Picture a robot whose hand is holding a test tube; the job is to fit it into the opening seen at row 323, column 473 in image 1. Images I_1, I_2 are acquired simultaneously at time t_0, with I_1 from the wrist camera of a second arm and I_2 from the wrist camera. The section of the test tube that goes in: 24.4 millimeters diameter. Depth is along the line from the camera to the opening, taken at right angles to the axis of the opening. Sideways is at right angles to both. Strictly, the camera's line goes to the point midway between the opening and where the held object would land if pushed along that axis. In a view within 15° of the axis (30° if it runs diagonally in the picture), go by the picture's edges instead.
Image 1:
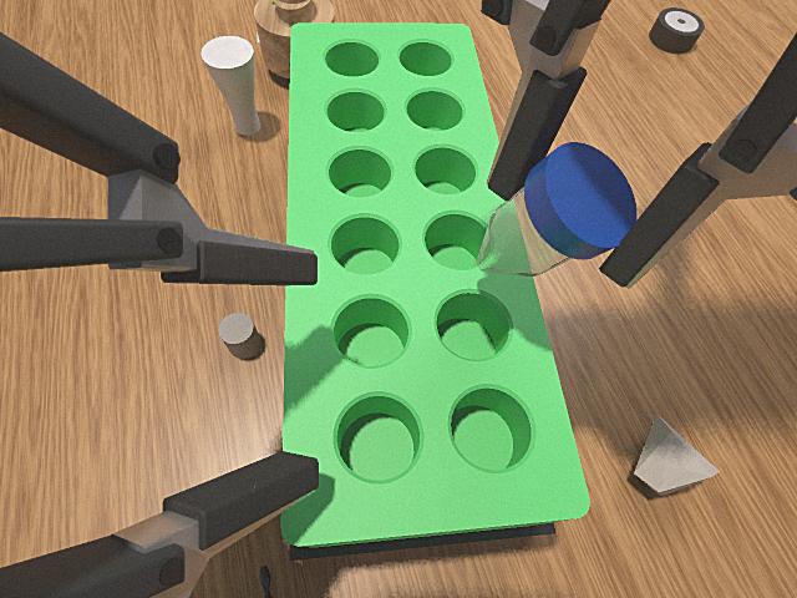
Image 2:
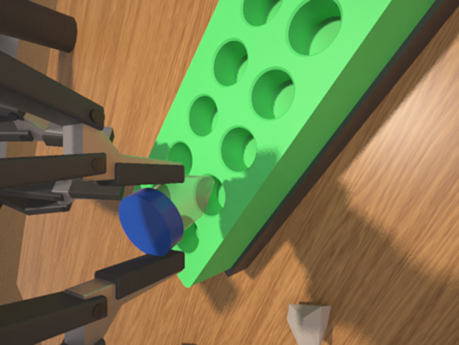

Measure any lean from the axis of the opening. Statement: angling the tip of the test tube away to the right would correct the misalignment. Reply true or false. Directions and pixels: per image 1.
true
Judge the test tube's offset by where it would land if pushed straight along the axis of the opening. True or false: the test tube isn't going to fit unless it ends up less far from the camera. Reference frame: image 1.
True
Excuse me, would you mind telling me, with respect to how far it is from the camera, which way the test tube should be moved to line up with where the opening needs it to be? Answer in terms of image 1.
Nearer the camera
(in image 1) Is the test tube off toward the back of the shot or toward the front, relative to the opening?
Toward the back
